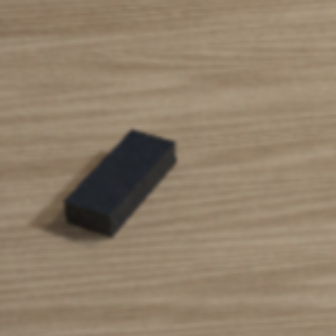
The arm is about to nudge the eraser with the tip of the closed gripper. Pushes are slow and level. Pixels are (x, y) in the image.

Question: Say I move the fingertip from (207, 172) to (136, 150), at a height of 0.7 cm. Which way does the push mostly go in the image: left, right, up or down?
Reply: left

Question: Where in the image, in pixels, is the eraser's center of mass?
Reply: (122, 181)

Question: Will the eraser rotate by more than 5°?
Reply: Yes.
